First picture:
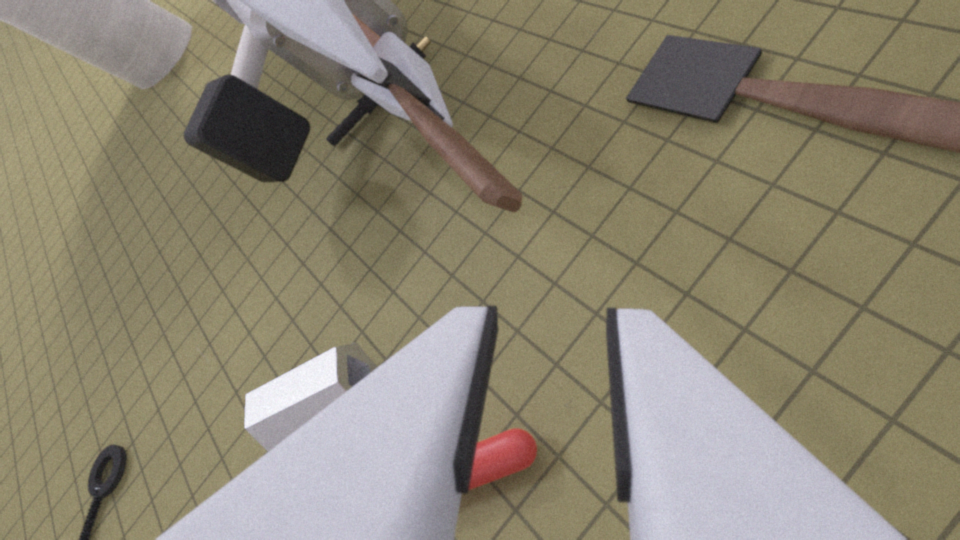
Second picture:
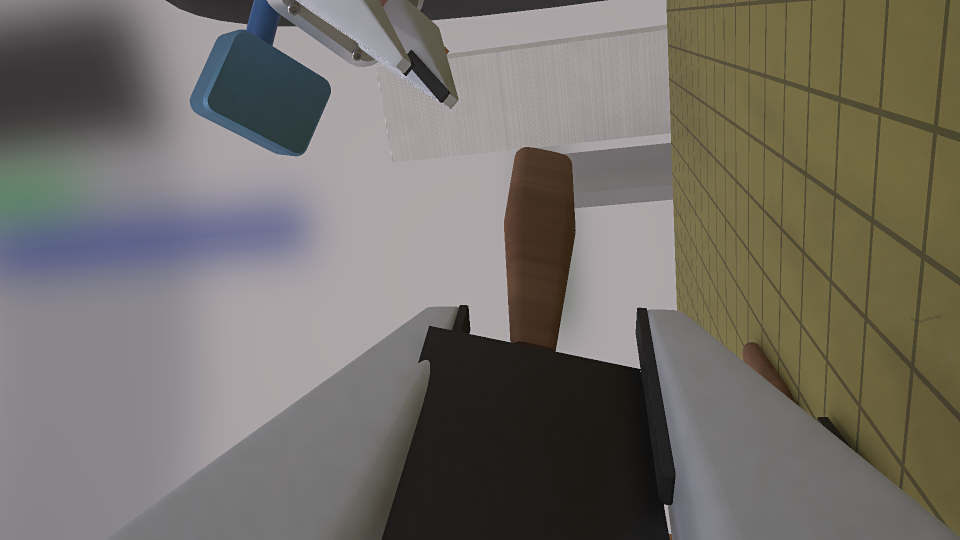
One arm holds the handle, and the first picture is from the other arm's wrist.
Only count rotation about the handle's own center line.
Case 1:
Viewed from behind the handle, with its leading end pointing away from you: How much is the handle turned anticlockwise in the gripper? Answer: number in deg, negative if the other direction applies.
-14
